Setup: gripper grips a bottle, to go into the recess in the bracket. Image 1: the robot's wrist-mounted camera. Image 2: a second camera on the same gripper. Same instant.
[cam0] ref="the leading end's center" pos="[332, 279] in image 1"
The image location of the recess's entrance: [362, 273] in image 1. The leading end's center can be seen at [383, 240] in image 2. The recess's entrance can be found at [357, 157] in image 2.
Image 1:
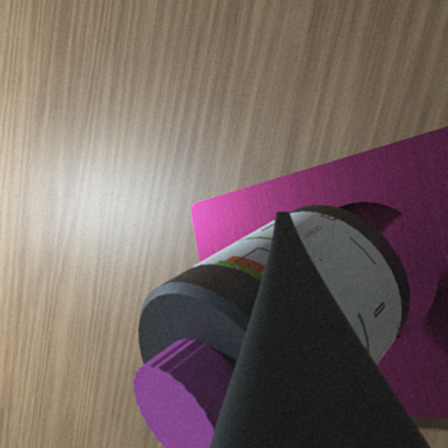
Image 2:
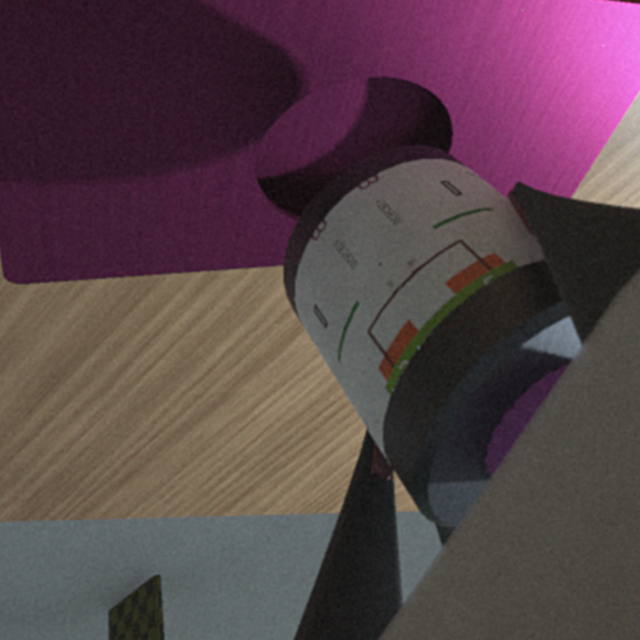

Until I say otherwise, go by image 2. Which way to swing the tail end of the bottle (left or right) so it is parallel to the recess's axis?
left
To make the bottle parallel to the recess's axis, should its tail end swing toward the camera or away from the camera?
away
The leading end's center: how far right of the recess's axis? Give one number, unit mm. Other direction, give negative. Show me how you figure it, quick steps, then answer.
Leading end at [383, 240], recess at [357, 157]
Gap along the axis ≈ 30.5 mm
Pushed straight in, it lands at [354, 160]
Its miss has a component of 4.3 px left
Scale that way ≈ 3.43 px/mm
Offset = 4.3 / 3.43 = 1.3 mm
=> -1.3
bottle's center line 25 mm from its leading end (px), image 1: [294, 313]
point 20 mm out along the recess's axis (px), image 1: [343, 279]
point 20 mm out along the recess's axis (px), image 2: [376, 208]
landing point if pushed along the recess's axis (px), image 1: [364, 270]
